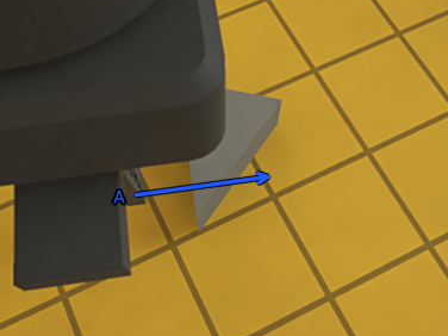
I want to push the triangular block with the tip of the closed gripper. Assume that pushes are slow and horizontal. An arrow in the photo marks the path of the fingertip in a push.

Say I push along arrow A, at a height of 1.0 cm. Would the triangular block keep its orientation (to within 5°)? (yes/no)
no
